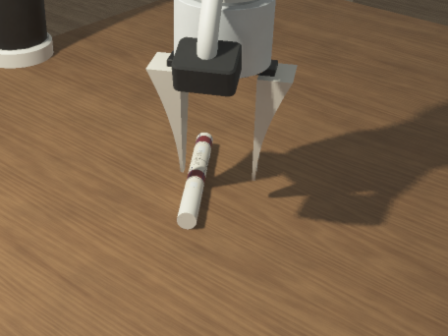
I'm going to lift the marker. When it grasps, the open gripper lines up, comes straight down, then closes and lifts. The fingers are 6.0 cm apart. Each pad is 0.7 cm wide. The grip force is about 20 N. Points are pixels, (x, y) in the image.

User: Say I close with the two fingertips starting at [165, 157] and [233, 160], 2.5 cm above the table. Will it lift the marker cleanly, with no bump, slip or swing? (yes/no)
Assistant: no
